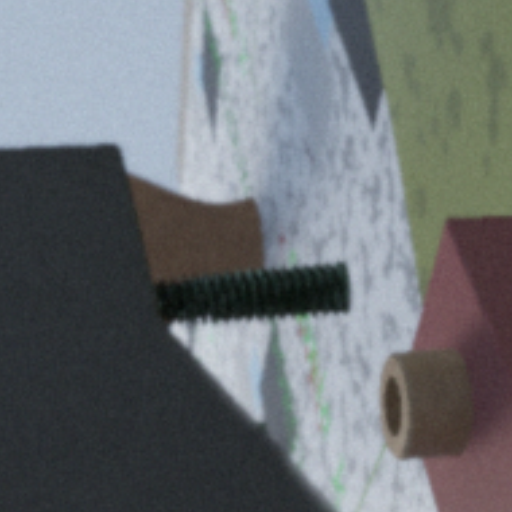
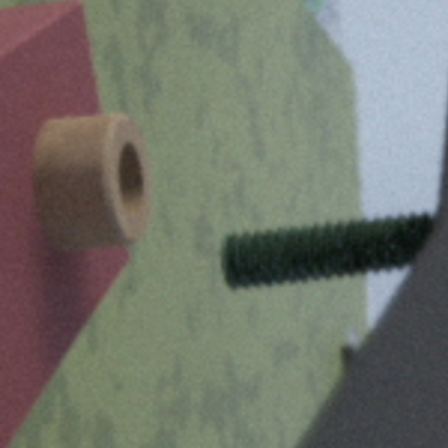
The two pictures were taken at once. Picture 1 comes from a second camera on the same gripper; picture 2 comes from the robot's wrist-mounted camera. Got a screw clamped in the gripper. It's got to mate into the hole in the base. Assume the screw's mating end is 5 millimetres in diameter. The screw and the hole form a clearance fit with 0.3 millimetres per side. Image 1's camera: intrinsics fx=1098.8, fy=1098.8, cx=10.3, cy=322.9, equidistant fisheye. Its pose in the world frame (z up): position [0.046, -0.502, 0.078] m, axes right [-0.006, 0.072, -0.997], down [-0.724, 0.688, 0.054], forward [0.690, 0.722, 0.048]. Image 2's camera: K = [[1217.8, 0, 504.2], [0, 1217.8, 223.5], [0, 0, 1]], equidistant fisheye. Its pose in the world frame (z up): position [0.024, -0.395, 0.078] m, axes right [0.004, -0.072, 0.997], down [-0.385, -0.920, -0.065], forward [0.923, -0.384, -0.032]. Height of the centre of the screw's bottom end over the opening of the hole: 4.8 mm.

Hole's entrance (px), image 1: (393, 406)
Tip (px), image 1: (346, 287)
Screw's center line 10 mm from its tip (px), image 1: (235, 296)
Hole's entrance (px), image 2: (131, 179)
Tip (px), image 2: (228, 262)
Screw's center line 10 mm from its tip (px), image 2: (346, 248)
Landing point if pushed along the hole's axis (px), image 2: (172, 265)
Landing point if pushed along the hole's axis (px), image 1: (397, 284)

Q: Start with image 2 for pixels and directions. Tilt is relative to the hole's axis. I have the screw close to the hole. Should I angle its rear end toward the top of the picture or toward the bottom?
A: Bottom

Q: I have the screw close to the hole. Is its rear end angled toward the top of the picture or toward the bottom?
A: Top

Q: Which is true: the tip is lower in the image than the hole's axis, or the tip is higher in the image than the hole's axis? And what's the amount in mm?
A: 7 mm lower

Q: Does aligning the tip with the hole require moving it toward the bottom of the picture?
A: No

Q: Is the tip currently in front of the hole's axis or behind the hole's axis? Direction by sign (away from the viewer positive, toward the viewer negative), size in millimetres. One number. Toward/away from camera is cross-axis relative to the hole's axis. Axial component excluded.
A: 9

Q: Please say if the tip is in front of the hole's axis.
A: No

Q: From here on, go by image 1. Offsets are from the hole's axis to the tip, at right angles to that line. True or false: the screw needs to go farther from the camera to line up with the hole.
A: True
